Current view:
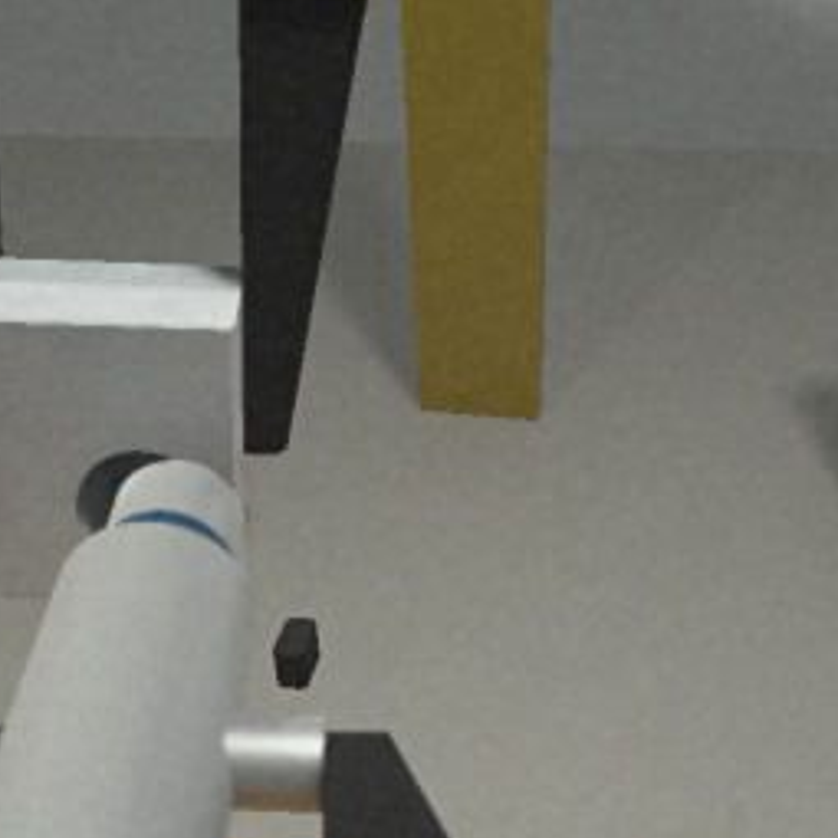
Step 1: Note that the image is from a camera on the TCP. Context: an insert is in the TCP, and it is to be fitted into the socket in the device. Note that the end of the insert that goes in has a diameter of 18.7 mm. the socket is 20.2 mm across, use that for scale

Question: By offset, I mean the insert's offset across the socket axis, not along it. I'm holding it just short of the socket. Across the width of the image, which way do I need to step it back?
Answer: To the left.
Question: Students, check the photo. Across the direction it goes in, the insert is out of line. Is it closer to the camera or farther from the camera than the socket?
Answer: Closer
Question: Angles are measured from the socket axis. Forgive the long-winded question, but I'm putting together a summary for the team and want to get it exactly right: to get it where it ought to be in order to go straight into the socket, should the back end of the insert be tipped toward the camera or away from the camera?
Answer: Toward
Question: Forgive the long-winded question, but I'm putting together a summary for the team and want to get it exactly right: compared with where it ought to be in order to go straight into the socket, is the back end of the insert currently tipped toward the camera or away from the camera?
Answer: Away
